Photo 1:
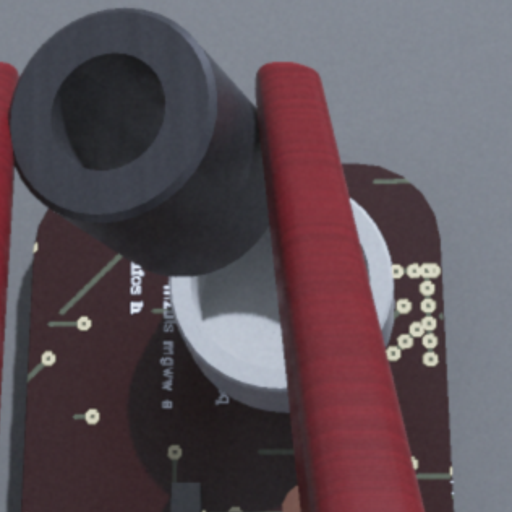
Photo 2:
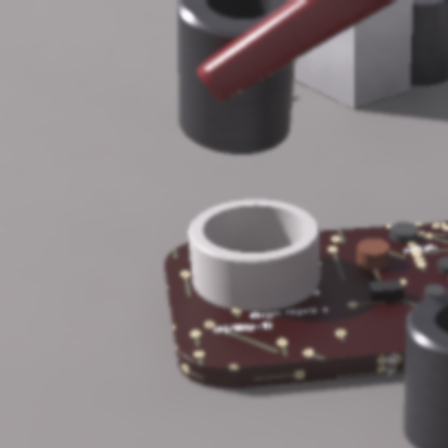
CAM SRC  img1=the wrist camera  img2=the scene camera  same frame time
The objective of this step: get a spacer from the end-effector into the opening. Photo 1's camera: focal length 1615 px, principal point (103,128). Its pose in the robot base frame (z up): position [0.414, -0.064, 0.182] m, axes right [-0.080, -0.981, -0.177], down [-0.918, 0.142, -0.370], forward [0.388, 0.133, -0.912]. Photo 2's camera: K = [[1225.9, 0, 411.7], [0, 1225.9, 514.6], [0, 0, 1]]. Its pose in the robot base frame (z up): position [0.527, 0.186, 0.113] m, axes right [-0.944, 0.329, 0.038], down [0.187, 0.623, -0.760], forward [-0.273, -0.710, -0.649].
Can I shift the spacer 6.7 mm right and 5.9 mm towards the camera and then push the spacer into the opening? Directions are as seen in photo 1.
No. Tilt the spacer's upper end 12° right, pivoting on its bottom. Then make that move, and guide it straight in.
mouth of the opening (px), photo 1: (279,280)
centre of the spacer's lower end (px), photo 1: (187,180)
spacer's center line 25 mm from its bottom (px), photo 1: (108,111)
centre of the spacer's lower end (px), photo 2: (234,121)
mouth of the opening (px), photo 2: (254,228)
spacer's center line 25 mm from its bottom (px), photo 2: (238,3)
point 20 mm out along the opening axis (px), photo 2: (250,141)
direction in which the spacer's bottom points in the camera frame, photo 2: [-0.14, 0.63, 0.76]
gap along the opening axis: 27.9 mm
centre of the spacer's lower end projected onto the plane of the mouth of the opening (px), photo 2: (242,247)
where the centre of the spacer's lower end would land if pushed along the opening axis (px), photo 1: (215,254)
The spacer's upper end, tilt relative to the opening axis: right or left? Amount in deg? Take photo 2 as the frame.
right, 5°
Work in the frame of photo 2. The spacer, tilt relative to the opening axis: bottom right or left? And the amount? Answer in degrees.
left, 5°
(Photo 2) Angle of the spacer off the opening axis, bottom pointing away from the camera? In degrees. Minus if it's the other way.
+11
